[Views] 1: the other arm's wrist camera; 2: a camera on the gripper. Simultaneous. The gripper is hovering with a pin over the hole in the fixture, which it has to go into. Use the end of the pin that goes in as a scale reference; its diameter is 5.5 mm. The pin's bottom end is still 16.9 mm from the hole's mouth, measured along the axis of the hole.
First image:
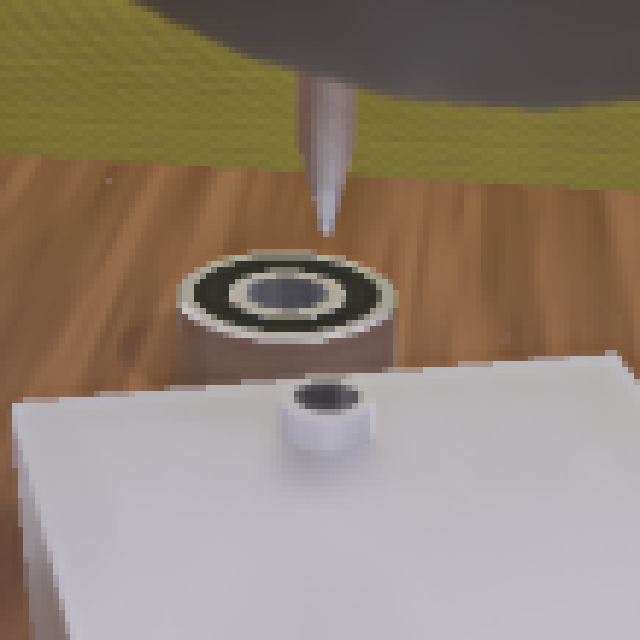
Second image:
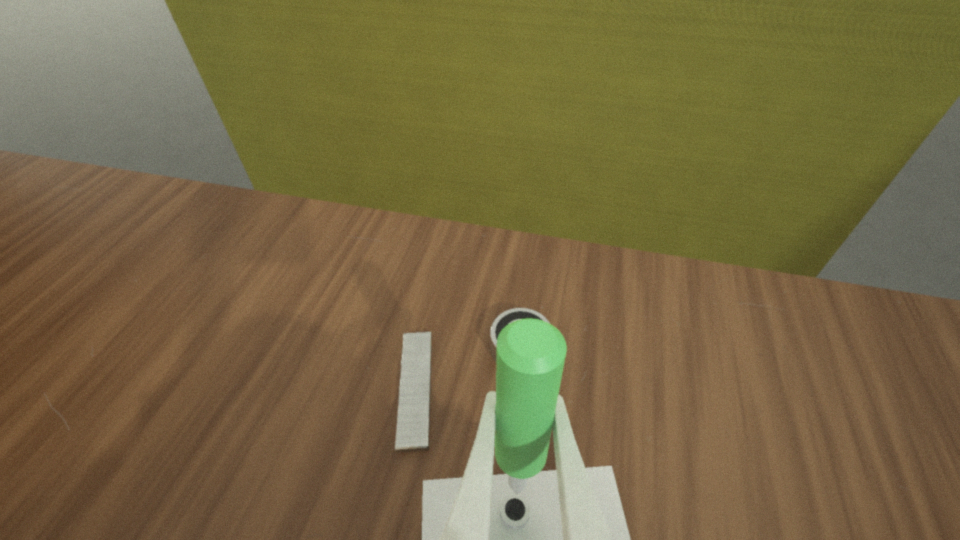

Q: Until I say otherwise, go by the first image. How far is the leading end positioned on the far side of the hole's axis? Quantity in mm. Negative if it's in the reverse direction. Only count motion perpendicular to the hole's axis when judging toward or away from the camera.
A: 0.0
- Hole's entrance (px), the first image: [326, 396]
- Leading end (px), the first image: [326, 233]
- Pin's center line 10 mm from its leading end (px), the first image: [326, 126]
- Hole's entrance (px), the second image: [515, 509]
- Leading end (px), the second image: [516, 493]
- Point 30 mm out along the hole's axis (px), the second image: [519, 478]
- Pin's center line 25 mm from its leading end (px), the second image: [520, 454]
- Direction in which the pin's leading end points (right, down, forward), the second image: [0.01, 0.74, 0.67]
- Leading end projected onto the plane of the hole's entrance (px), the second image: [514, 509]
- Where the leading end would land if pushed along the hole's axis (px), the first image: [325, 396]
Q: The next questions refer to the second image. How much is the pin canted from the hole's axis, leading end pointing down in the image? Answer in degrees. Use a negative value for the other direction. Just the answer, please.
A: 5
